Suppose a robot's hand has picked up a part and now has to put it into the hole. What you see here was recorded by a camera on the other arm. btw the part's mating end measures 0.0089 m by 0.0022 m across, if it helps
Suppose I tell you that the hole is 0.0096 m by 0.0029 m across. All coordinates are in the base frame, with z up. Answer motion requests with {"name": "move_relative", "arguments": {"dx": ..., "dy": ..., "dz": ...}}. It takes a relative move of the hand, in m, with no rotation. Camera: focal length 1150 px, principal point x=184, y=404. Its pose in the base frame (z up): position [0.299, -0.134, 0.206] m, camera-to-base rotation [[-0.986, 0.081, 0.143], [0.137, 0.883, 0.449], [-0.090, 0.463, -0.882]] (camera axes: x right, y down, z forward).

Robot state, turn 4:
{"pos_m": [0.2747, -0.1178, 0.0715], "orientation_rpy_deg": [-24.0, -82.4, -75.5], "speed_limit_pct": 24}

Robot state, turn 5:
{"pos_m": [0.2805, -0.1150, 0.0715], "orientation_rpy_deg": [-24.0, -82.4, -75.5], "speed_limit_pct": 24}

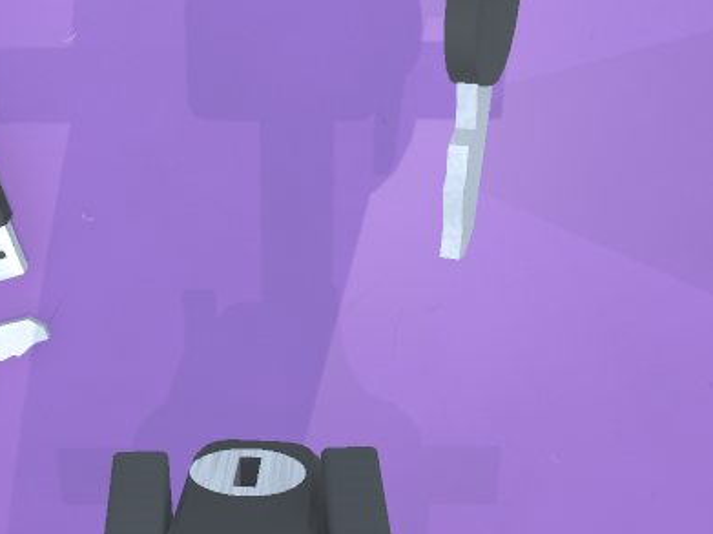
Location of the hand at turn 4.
[0.2747, -0.1178, 0.0715]
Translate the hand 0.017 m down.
{"name": "move_relative", "arguments": {"dx": 0.0000, "dy": 0.0000, "dz": -0.0170}}
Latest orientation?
[-24.0, -82.4, -75.5]
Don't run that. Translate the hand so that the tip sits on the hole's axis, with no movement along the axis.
{"name": "move_relative", "arguments": {"dx": 0.0235, "dy": -0.0026, "dz": -0.0013}}
